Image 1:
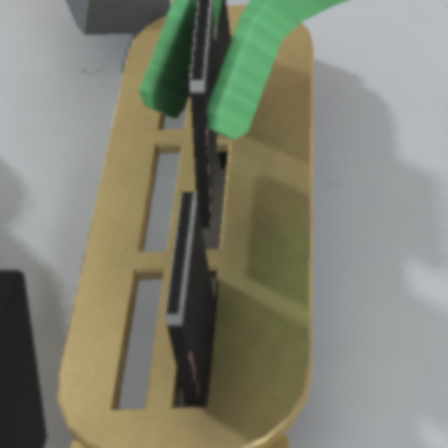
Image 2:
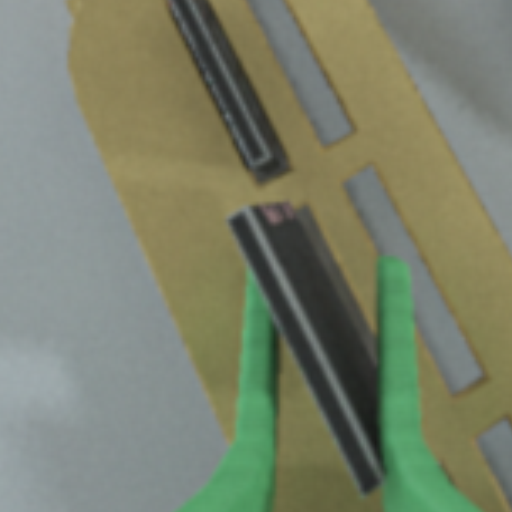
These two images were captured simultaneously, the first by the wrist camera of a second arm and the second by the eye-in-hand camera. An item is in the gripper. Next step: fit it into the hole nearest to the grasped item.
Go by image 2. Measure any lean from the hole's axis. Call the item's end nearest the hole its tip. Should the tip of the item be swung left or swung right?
It should be swung left.

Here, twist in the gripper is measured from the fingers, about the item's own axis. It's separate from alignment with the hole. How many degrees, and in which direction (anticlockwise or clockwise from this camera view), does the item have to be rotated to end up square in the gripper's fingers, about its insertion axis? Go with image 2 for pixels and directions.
30°, clockwise

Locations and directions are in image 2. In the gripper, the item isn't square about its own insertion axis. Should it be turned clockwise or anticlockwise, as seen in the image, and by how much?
clockwise, 30°

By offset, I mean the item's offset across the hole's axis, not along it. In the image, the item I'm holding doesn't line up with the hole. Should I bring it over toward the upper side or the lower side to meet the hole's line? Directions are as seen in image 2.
lower

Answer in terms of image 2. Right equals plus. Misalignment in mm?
-1.4 mm

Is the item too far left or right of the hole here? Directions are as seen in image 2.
left
